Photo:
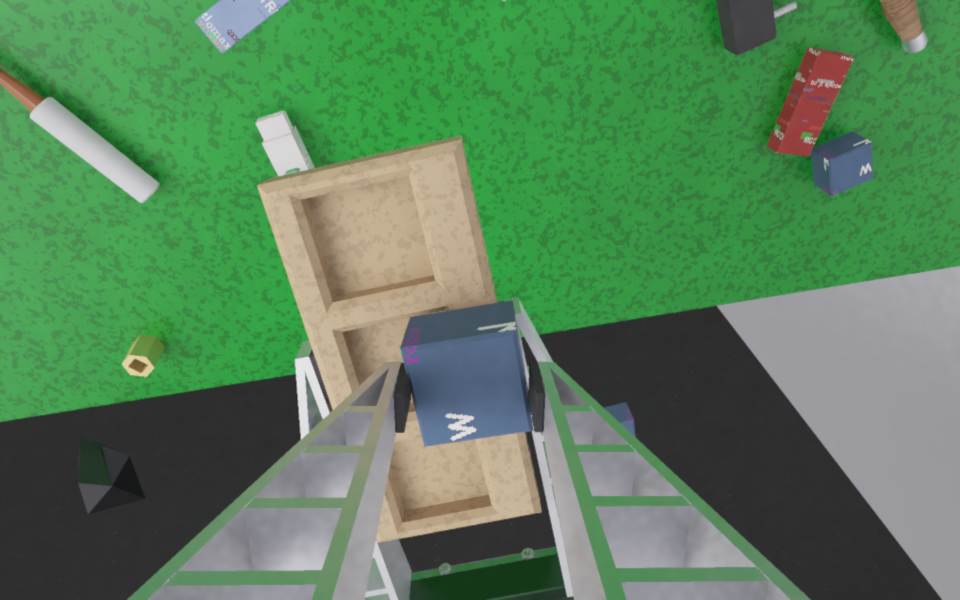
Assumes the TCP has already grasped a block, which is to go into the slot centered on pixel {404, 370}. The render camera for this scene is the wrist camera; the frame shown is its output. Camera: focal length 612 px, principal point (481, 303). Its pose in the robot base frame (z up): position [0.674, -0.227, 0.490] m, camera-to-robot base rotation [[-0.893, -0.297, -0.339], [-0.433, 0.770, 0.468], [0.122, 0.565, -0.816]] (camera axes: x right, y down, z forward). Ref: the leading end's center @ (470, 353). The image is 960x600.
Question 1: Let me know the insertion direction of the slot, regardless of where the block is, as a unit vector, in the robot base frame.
[-0.20, 0.19, -0.96]
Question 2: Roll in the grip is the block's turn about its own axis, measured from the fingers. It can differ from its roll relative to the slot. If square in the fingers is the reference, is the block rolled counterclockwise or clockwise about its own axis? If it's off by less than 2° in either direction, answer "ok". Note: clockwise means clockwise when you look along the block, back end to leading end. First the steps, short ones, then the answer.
Across its leading end, its midline runs from (424, 361) to (517, 346)
Square in the fingers, that would run from (423, 353) to (517, 354)
So it's rolled about 11° counterclockwise
So: counterclockwise
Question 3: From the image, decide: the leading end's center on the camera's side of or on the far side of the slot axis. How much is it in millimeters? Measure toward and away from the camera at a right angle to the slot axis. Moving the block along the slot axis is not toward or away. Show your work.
Leading end at (470, 353), slot at (404, 370)
Gap along the axis ≈ 3.0 mm
Pushed straight in, it lands at (470, 349)
Its miss has a component of 27.8 px towards the camera
Scale that way ≈ 3.18 px/mm
Offset = 27.8 / 3.18 = 8.7 mm
So: 8.7 mm to the camera's side
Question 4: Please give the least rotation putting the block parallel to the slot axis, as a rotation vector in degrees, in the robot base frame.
[1, -1, 0]
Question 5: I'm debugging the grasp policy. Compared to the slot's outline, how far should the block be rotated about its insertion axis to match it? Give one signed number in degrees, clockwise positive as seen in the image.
-2°
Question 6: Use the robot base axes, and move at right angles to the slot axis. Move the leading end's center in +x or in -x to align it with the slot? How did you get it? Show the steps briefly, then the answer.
Move right ≈ -18.0 mm, along [-0.94, -0.31, 0.14]
Move away from the camera ≈ 8.7 mm, along [-0.28, 0.93, 0.24]
x: -18.0 × -0.94 + 8.7 × -0.28 = 14.5 mm
So: +x
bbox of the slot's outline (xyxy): [340, 313, 465, 423]
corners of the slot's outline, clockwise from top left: (340, 334), (442, 313), (465, 404), (369, 423)
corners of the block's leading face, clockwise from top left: (414, 318), (509, 302), (524, 388), (434, 401)
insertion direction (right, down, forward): [-0.02, -0.34, 0.94]
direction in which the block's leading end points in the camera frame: [0.01, -0.35, 0.94]
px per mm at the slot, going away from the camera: 3.1
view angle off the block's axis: 25°
